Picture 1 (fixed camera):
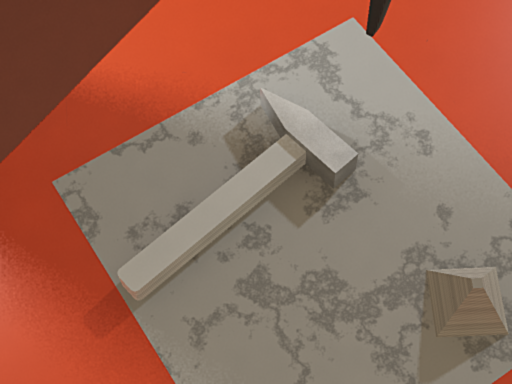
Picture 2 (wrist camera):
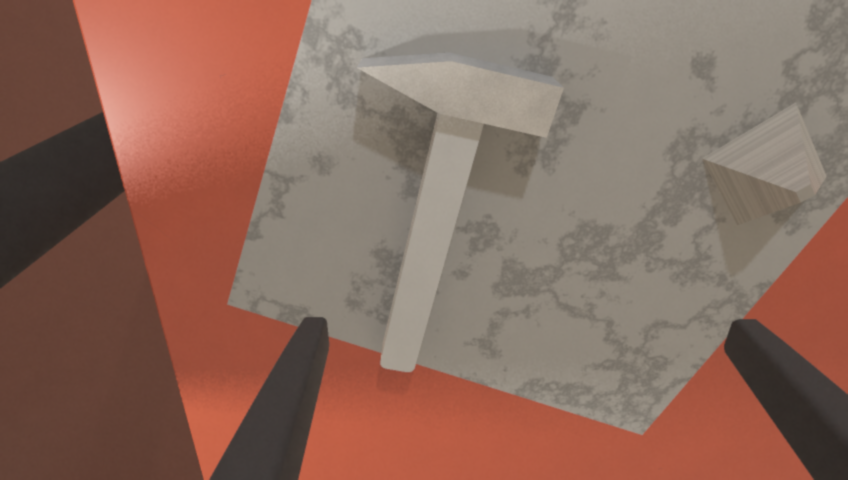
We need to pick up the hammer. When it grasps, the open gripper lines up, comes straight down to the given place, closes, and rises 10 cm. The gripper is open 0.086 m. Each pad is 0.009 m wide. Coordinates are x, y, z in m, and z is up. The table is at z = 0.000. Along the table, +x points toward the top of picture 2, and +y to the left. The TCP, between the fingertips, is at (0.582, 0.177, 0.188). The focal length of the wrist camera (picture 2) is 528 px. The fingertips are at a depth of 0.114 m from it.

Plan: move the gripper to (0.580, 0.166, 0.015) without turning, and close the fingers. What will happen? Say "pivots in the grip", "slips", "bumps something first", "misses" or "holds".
holds
